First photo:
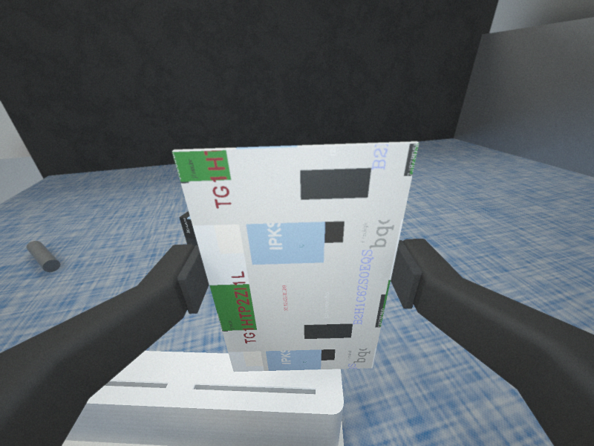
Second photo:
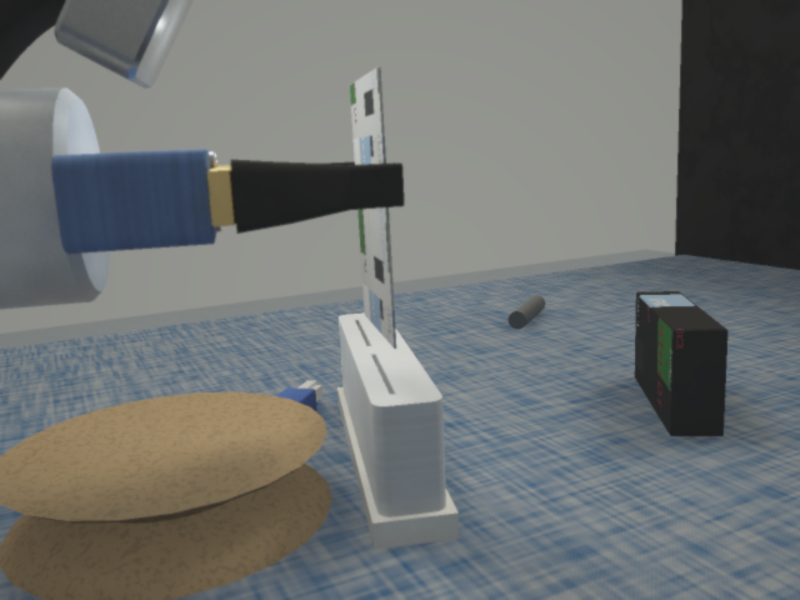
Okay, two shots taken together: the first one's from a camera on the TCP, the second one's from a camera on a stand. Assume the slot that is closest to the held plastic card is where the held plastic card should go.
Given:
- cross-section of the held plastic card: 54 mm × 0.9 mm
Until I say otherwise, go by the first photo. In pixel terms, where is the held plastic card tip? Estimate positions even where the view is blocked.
(302, 369)
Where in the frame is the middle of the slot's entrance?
(254, 388)
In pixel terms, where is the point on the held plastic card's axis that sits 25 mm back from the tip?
(301, 327)
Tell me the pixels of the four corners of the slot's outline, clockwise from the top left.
(195, 384), (314, 388), (314, 393), (194, 388)
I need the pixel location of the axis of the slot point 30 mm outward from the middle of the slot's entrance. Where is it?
(245, 347)
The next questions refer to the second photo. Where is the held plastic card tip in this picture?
(379, 330)
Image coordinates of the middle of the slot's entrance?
(382, 371)
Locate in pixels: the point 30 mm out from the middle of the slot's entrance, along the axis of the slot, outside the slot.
(378, 296)
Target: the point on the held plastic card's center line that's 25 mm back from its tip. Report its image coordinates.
(374, 260)
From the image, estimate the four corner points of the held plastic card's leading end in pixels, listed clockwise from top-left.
(365, 316), (367, 316), (395, 348), (393, 348)
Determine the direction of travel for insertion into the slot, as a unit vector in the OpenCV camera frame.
[0.05, 0.98, 0.20]
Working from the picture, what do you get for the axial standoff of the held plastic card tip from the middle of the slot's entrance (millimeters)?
21.9
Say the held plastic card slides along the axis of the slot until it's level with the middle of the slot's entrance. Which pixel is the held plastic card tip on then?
(382, 390)
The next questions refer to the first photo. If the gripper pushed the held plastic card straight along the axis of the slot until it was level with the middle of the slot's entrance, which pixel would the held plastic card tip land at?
(303, 398)
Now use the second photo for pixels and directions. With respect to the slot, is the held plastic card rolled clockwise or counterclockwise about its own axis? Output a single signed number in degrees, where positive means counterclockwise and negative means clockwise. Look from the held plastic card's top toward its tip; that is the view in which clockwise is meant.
+3
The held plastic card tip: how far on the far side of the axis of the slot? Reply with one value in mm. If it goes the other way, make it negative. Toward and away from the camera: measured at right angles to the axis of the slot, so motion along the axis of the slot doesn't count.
-22.4
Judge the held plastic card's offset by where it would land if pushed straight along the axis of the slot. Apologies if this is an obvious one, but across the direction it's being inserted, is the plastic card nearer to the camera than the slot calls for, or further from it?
nearer
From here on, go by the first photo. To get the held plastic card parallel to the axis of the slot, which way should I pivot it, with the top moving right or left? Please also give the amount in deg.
0°
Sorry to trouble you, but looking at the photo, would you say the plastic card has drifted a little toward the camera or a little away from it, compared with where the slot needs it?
toward
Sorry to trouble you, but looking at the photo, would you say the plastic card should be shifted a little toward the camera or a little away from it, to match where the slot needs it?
away
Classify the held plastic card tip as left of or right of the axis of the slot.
right
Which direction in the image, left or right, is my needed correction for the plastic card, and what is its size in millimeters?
Left, 20.9 mm
